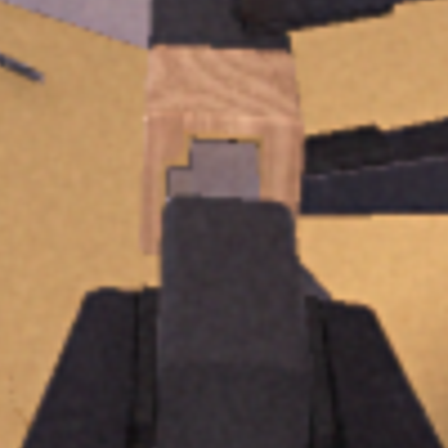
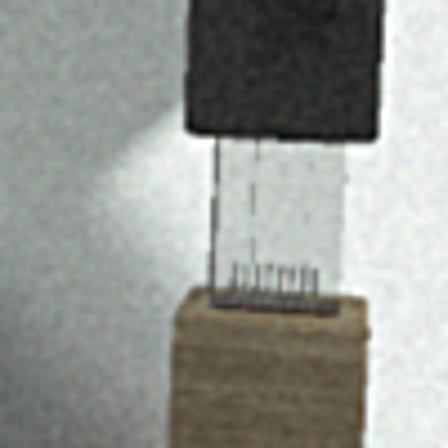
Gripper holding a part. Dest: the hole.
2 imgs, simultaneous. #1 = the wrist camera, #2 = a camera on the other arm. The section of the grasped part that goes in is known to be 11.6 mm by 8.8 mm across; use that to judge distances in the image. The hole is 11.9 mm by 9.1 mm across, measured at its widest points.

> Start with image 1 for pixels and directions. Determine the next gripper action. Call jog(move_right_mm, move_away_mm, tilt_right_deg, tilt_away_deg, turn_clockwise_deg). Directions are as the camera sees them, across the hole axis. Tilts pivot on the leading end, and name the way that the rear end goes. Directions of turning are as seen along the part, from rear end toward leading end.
jog(0.0, 0.0, 0, 0, 0)
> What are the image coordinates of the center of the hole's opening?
(220, 190)
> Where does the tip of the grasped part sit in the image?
(220, 191)
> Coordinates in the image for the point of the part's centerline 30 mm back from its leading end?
(228, 377)
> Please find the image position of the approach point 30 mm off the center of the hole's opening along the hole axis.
(228, 376)
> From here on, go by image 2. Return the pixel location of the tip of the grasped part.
(274, 303)
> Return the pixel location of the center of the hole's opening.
(274, 305)
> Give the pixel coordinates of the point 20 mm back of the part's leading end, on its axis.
(284, 81)
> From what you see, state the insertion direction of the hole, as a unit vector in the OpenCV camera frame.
[-0.04, 1.00, 0.06]
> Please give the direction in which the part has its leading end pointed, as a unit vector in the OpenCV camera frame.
[-0.04, 1.00, 0.06]
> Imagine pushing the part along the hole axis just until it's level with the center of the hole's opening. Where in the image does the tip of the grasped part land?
(274, 305)
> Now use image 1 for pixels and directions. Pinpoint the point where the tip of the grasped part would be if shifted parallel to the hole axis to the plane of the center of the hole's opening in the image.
(220, 190)
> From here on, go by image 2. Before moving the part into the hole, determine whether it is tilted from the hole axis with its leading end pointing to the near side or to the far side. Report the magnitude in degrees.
0.0°
